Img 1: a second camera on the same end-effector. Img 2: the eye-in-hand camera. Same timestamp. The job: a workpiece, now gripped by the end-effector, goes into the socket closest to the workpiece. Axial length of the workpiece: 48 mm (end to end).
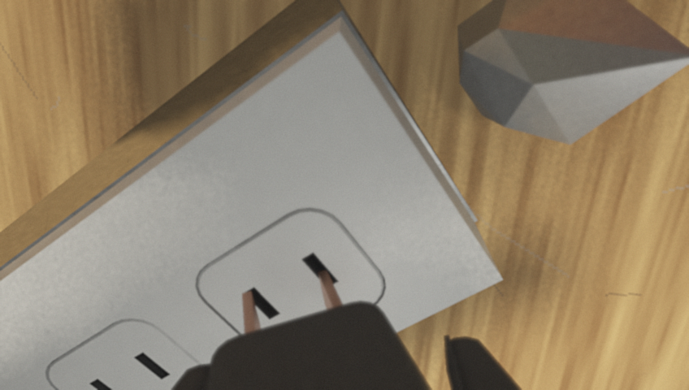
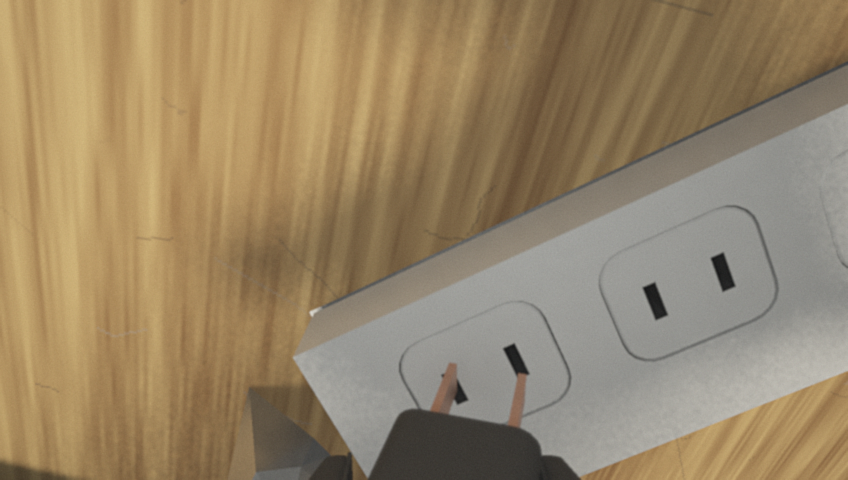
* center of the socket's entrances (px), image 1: [290, 287]
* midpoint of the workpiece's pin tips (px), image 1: [288, 296]
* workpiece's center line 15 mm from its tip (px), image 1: [303, 351]
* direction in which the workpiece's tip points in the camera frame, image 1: [-0.25, -0.28, 0.93]
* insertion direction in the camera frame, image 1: [0.01, -0.46, 0.89]
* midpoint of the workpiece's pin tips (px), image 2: [487, 381]
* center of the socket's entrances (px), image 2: [485, 374]
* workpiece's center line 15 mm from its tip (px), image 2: [470, 439]
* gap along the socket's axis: 2 mm
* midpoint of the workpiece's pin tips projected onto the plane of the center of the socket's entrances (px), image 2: [485, 374]
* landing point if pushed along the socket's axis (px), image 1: [290, 287]
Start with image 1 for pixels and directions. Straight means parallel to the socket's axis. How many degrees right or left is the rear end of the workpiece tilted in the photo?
12° right.
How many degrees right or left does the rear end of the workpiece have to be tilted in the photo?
12° left.
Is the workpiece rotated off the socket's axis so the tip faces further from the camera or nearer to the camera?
further
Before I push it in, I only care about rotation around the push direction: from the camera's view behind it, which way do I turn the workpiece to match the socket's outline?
Counterclockwise
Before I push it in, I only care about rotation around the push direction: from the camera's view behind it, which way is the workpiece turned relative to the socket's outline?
Clockwise
